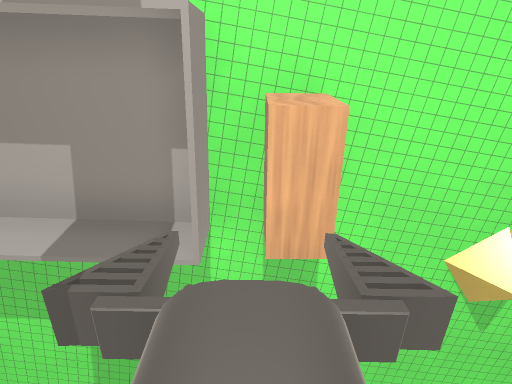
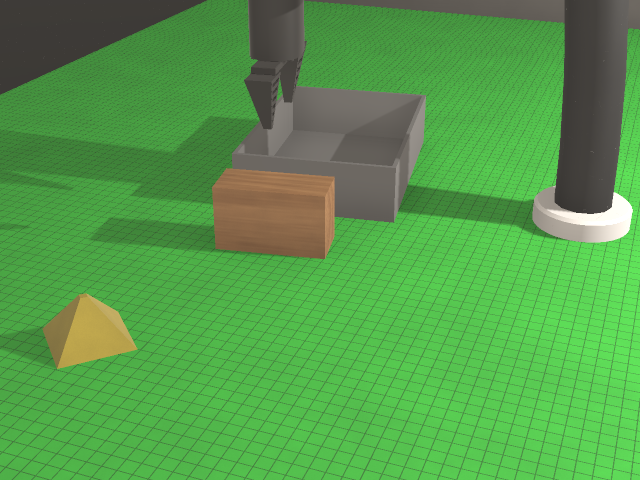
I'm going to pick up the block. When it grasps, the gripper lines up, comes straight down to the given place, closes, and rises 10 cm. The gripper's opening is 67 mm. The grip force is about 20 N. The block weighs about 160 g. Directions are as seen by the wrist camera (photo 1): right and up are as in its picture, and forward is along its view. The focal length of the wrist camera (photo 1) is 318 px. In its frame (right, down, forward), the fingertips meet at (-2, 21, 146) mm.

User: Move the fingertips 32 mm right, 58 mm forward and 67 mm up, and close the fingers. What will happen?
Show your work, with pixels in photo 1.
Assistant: Open fingertips: (250, 119) and (354, 121)
Their height above the table: 32 mm
Way in: clear.
The fingers overlap it by 28 mm from their tips.
Width at the pads: 43 mm
Once gripped, the pads press on it head-on.
Weight: about 160 g
Center of mass: (297, 173), 37 mm horizontally from the middle of where it's gripped
The pads can hold that.
Answer: It's held firmly, and lifts cleanly.
